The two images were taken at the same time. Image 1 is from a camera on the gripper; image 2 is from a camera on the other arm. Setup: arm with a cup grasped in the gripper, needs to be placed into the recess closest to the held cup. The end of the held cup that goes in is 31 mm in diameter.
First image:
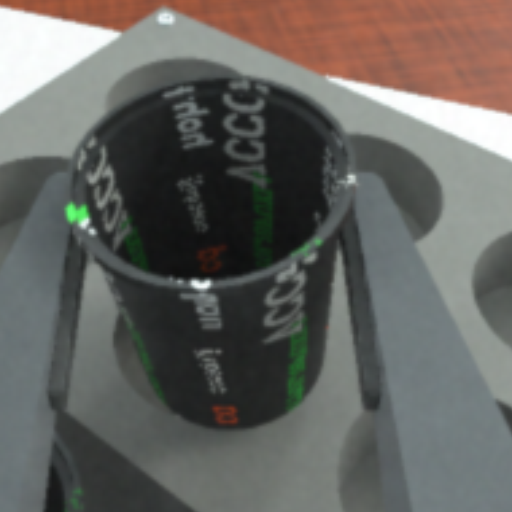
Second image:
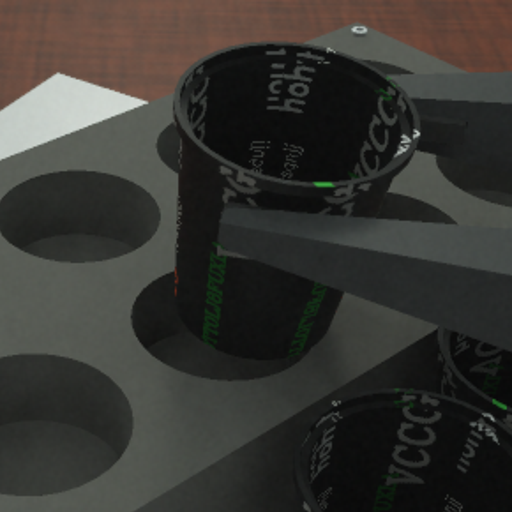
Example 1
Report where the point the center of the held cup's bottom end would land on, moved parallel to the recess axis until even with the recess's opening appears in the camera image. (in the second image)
x=251, y=313
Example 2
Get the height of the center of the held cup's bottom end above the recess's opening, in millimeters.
3
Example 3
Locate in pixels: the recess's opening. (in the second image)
x=223, y=319
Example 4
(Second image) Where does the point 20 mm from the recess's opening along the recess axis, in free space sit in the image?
x=233, y=233
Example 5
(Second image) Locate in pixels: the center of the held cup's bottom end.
x=253, y=302
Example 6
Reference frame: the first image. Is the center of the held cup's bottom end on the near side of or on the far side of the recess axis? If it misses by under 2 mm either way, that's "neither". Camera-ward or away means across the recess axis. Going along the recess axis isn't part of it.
Near side
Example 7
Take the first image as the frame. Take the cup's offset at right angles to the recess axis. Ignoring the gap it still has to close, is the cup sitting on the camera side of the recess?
Yes
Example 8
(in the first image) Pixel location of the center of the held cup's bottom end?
x=233, y=346
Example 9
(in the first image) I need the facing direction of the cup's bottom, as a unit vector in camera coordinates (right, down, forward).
[0.09, 0.74, 0.67]
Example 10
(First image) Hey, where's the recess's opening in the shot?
x=216, y=332
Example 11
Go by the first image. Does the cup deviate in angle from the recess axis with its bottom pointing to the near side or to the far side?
Far side
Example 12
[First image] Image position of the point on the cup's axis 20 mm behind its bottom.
x=223, y=273
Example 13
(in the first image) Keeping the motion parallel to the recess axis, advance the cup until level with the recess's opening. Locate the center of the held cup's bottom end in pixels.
x=233, y=356
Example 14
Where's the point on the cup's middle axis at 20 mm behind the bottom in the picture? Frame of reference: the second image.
x=271, y=221
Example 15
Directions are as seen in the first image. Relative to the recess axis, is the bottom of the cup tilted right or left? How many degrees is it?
5° right
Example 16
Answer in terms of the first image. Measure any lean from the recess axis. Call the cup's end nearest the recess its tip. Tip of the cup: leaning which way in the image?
Right
